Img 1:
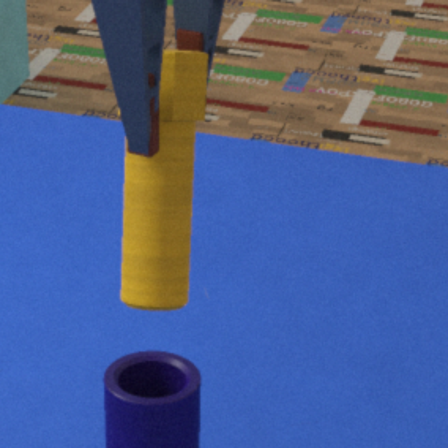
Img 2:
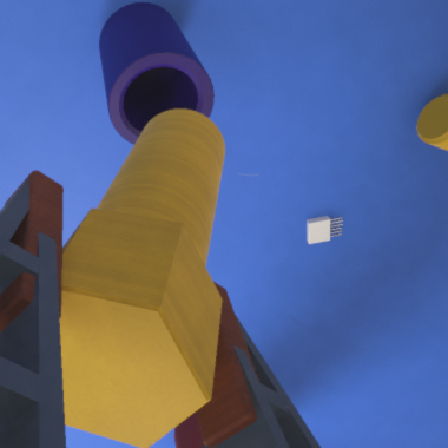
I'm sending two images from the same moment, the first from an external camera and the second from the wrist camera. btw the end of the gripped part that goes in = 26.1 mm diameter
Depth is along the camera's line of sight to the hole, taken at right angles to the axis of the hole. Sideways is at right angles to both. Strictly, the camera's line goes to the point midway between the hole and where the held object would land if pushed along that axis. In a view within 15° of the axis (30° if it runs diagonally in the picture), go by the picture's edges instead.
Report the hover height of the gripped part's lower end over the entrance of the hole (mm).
33.3
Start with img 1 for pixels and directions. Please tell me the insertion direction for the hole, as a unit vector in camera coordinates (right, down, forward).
[-0.02, 0.80, 0.60]
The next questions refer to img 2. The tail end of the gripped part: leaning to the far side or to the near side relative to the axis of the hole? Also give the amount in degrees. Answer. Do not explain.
14° to the near side
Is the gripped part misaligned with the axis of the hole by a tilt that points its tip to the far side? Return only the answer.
Yes
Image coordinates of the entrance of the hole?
(161, 104)
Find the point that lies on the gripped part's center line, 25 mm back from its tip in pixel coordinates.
(169, 180)
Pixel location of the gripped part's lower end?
(181, 146)
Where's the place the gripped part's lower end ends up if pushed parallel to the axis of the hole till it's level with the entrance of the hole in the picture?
(165, 102)
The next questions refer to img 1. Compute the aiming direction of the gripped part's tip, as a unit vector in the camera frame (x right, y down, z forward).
[-0.05, 0.95, 0.30]
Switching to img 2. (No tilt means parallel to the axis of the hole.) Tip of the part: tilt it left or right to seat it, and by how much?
Left by 15°
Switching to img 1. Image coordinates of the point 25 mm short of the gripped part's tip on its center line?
(156, 240)
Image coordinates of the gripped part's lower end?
(154, 305)
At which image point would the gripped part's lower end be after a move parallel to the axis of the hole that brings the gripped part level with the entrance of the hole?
(154, 378)
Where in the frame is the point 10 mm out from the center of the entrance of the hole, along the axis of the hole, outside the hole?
(152, 355)
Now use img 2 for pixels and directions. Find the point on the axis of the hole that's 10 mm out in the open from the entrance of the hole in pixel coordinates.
(165, 116)
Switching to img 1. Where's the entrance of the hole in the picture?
(152, 376)
